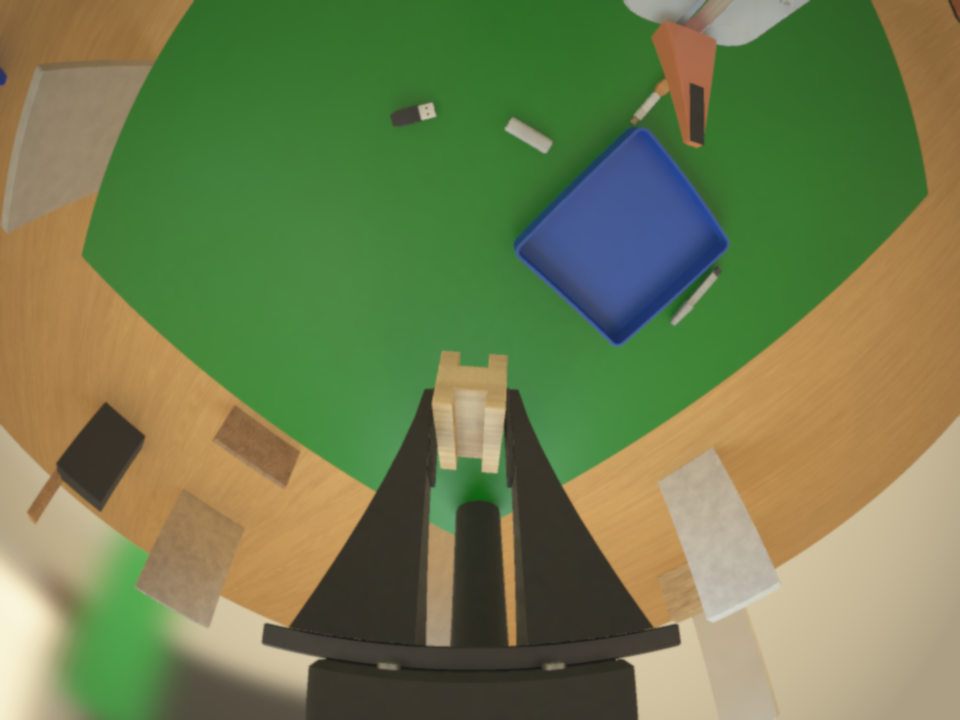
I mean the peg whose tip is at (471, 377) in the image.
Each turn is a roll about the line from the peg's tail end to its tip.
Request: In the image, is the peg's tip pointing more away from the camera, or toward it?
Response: toward

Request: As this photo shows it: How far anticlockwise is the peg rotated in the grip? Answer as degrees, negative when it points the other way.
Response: -5
